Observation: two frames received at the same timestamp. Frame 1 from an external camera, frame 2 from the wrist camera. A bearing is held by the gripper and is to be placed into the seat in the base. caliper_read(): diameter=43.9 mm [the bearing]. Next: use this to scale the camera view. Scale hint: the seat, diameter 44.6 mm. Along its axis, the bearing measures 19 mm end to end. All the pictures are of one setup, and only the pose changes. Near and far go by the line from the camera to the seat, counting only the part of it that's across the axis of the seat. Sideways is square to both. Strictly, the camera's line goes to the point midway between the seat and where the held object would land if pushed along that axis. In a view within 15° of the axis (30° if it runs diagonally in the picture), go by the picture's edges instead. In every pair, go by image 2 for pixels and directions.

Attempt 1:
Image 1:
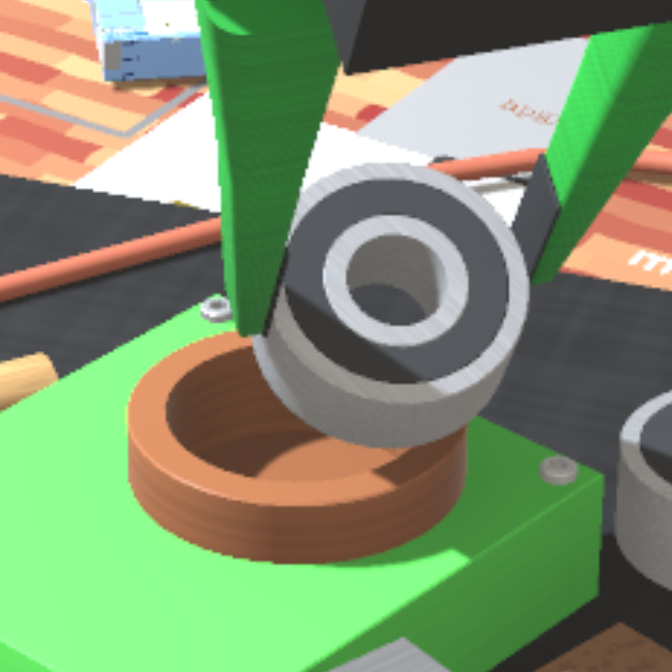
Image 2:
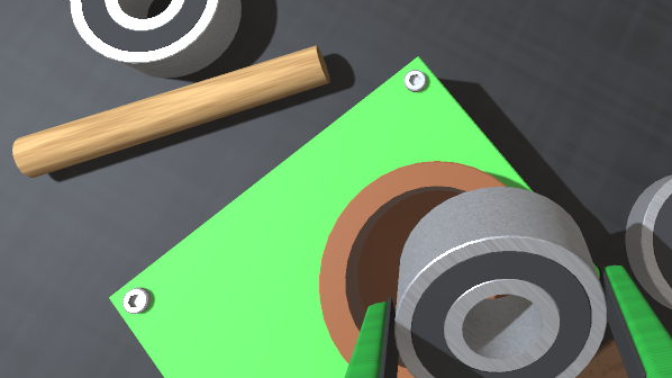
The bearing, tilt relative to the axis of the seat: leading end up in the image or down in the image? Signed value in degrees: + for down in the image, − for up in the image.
-34
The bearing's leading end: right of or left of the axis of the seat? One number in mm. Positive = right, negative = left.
14.3
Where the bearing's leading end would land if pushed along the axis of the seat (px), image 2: (492, 266)
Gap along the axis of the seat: 13.5 mm

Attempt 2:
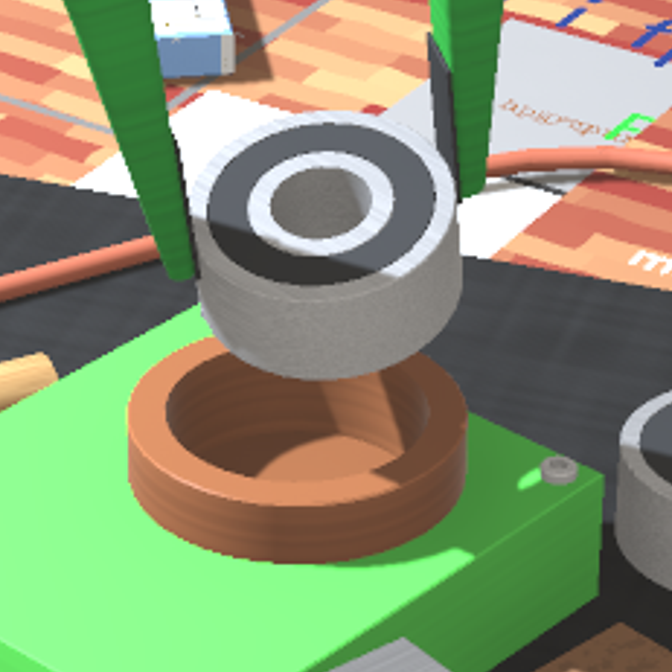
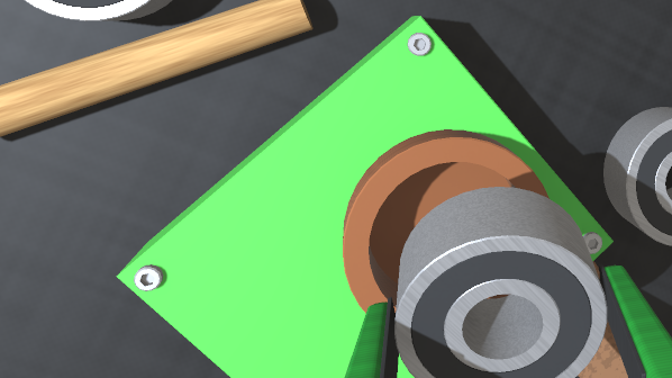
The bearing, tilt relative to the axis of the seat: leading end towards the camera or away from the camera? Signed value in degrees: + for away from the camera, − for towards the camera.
-11
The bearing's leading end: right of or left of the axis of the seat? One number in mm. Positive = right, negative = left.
6.1
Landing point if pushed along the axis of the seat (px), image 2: (475, 235)
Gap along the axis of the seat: 23.4 mm

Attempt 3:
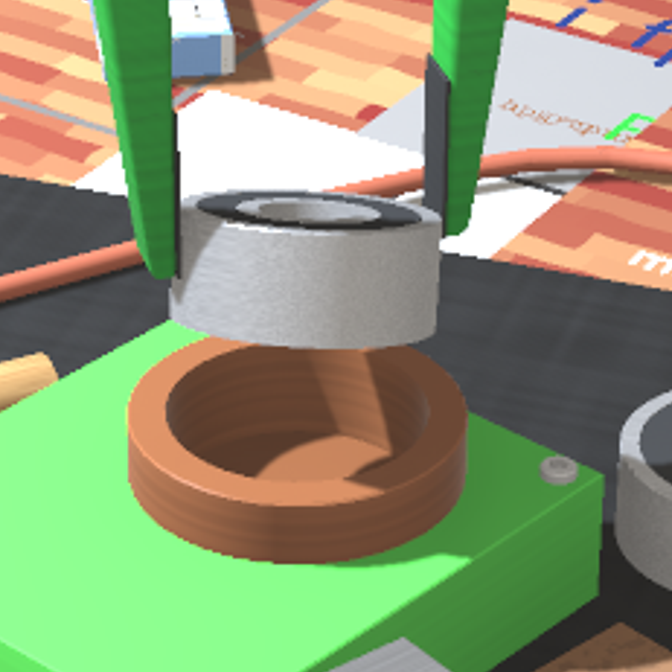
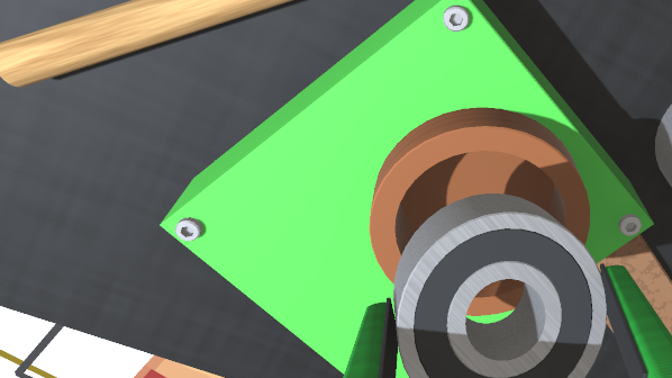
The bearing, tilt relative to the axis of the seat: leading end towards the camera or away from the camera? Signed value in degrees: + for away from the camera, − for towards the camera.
18
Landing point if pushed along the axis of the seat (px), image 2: (483, 238)
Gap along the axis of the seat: 19.2 mm

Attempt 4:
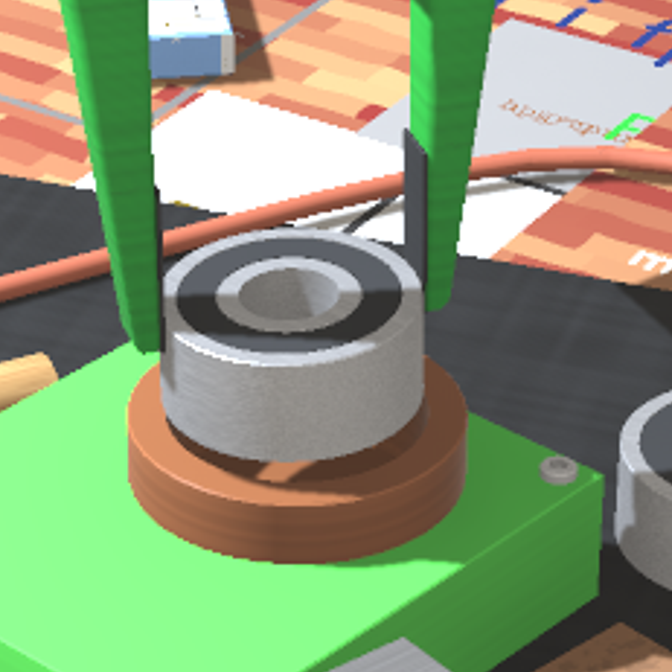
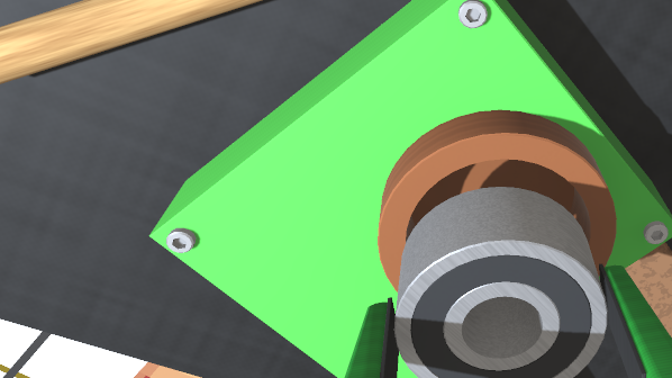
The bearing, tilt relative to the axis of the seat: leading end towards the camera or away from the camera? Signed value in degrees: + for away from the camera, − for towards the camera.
0
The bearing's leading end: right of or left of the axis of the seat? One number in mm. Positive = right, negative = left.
-1.7
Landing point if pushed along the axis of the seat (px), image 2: (494, 250)
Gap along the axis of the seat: 6.0 mm

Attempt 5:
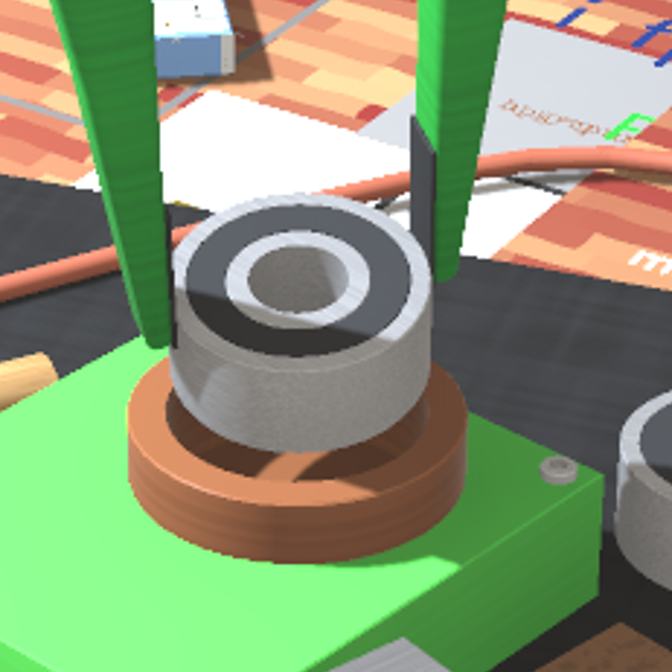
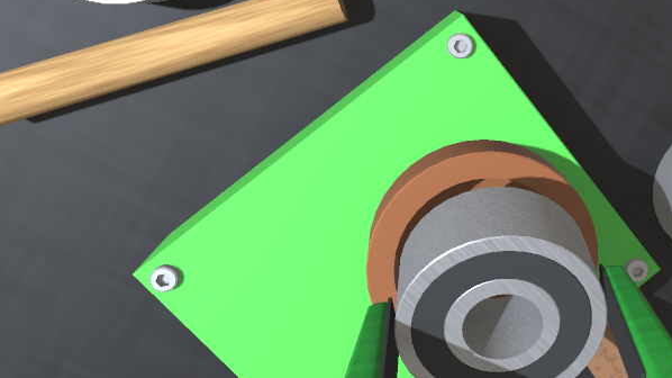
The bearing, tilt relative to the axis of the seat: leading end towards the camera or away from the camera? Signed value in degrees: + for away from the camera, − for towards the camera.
-11
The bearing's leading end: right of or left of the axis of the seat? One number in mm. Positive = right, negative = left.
1.8
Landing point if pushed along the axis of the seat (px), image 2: (490, 254)
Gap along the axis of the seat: 7.9 mm

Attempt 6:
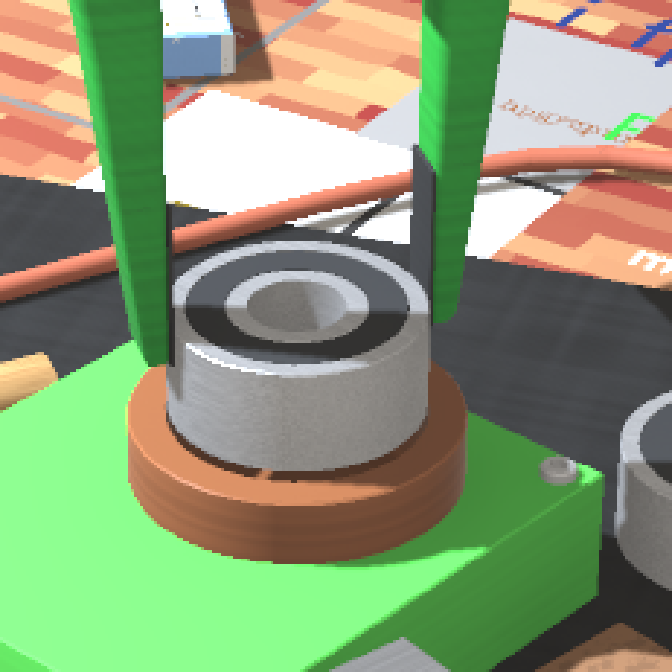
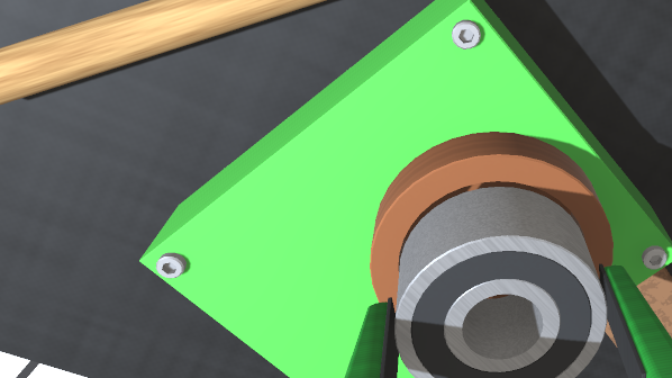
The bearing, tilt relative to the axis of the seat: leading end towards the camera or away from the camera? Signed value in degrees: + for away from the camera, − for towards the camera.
0
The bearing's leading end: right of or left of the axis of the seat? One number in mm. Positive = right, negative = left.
0.0
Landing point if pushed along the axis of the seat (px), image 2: (494, 264)
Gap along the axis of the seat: 1.8 mm
